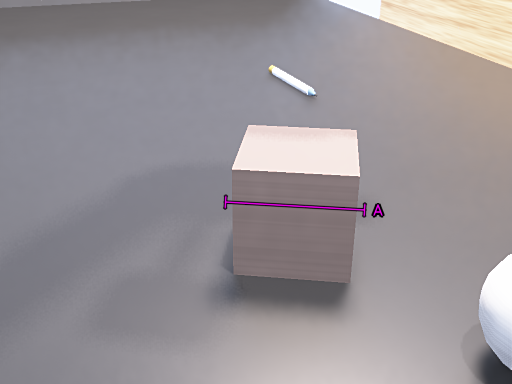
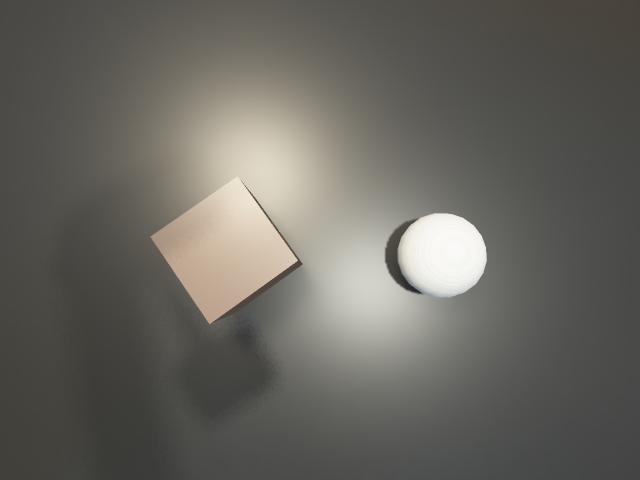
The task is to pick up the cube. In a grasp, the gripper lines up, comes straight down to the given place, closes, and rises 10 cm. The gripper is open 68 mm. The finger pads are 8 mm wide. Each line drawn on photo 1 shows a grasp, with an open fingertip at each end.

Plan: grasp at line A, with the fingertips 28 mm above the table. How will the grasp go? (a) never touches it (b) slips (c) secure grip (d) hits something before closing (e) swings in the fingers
c
